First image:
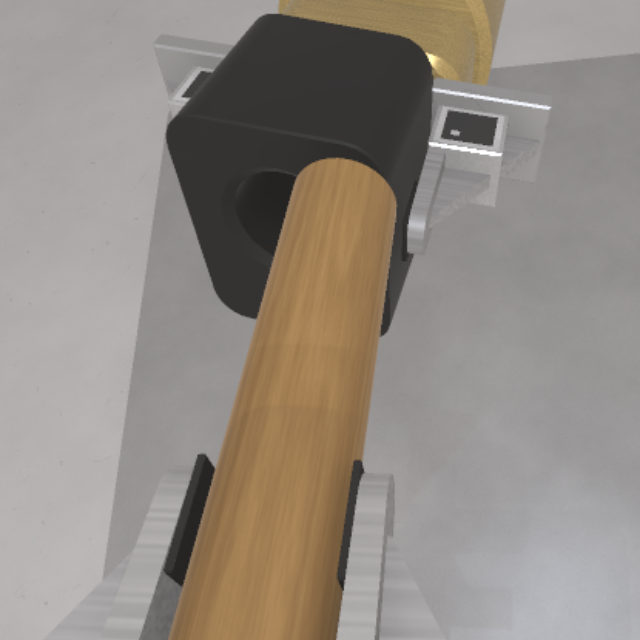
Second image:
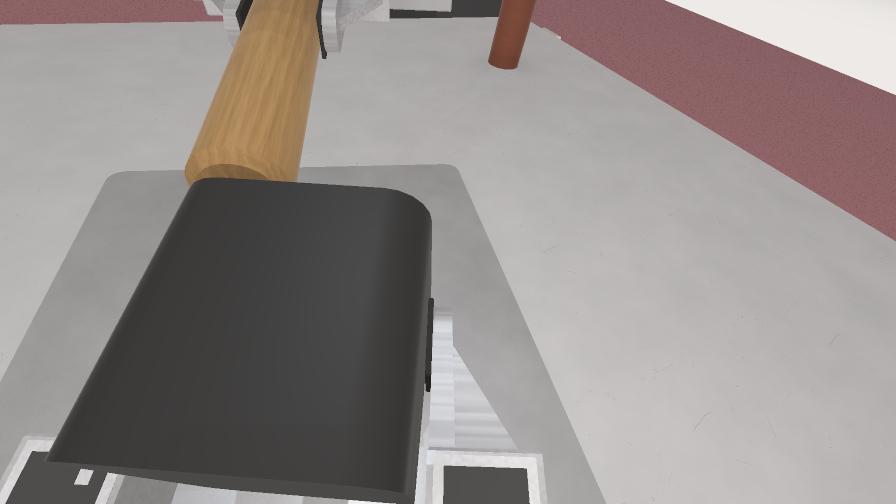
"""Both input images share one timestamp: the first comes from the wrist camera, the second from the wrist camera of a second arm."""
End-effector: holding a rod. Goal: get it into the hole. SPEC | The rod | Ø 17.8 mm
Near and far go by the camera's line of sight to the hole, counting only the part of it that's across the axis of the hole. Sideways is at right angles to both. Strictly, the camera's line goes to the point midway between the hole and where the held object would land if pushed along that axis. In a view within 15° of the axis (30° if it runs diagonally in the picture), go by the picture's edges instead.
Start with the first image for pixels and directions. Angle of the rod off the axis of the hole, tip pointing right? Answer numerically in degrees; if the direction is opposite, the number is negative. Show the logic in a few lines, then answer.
Tip at (346, 195)
50 mm back along its center line: (295, 446)
If it were straight, that would be at (236, 429)
The difference has a component of 60.3 px right
At about 7.95 px/mm, that's 60.3 / 7.95 = 7.6 mm
Its tail end leans asin(7.6 / 50) = 9° that way, so its tip points left
So: -9

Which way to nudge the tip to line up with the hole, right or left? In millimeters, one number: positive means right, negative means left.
-6.7

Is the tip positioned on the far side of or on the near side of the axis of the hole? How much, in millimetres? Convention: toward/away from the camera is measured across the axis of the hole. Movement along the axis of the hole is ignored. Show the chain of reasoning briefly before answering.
The first image: tip at (346, 195), hole at (287, 228)
The second image: tip at (239, 194), hole at (328, 254)
Let g be the gap along the axis, d the offset away from the first image's camera, and s the offset to the right in the first image
s ≈ 6.7 mm
In the first image it looks -10.1 mm out along the axis: 0.71 g + 0.71 d - 0.03 s = -10.1
In the second image it looks 6.5 mm out along the axis: 0.86 g - 0.36 d - 0.37 s = 6.5
Solving: g = 3.2 mm, d = -17.2 mm
So: Near side, 17.2 mm

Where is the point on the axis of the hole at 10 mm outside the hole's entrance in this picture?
(269, 261)

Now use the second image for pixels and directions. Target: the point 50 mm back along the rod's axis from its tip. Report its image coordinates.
(280, 48)

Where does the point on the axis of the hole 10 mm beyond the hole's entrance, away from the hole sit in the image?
(338, 215)

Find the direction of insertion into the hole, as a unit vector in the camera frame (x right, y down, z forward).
[-0.07, 0.84, -0.53]

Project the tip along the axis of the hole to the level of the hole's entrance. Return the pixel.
(233, 208)

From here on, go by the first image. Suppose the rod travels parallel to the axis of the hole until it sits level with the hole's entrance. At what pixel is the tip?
(351, 184)

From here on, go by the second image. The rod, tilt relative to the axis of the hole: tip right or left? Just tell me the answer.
Right

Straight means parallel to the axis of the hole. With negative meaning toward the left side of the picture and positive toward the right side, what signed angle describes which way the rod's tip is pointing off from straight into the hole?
+6°
